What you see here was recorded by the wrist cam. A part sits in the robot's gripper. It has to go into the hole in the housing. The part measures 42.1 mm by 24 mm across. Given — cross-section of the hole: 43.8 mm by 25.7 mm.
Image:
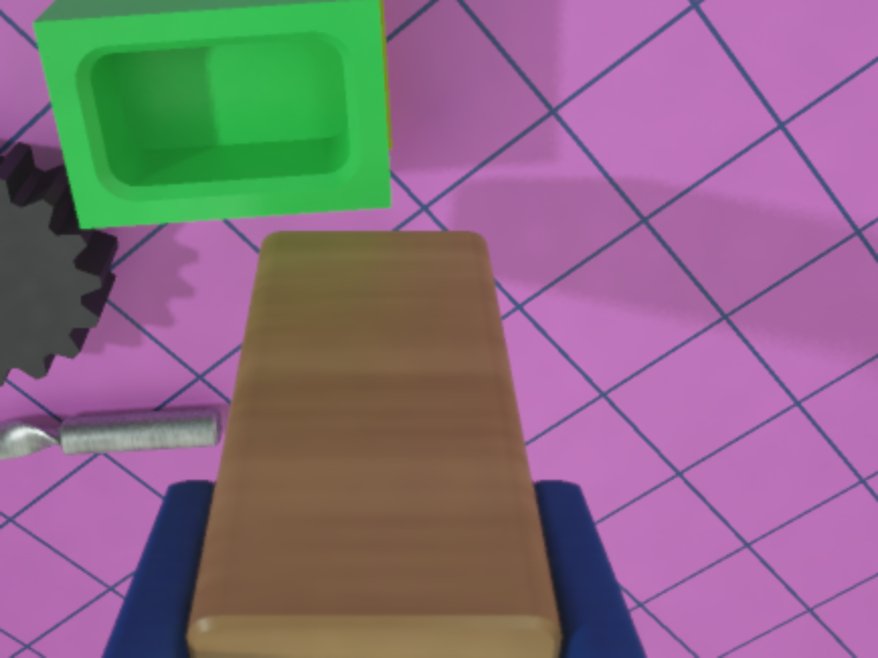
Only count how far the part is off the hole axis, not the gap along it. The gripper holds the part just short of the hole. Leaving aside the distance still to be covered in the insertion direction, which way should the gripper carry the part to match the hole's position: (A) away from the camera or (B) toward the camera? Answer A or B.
B

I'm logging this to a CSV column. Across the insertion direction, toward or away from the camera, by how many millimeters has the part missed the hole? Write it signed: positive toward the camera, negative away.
-29.8

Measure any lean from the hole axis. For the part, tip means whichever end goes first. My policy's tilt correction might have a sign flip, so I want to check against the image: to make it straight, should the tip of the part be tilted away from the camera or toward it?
The tip should be tilted away from the camera.

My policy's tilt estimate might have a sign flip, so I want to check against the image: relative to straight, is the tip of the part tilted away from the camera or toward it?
The tip is tilted toward the camera.

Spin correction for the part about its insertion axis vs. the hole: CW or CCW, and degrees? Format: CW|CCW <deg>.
CCW 4

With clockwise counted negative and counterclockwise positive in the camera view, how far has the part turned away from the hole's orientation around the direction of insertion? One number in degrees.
-4°

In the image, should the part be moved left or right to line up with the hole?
Left

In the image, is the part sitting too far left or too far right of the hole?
Right

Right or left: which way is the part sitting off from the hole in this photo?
right
